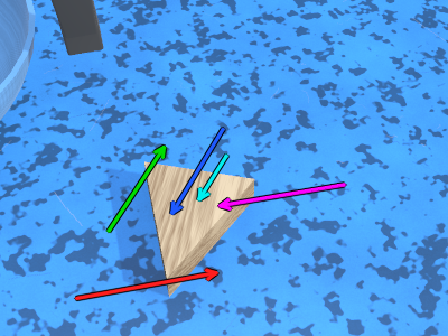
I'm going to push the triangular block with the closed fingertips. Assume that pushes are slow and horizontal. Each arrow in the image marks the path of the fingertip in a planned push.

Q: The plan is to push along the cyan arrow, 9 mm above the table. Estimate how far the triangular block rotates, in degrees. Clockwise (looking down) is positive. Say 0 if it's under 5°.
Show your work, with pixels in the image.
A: The push goes from (226, 155) to (199, 199).
In the image, it goes mostly down.
The center of mass is at (189, 214).
The push's line passes through the center of mass.
Pushing down, through the center of mass, slides it with almost no turn.
Answer: 0
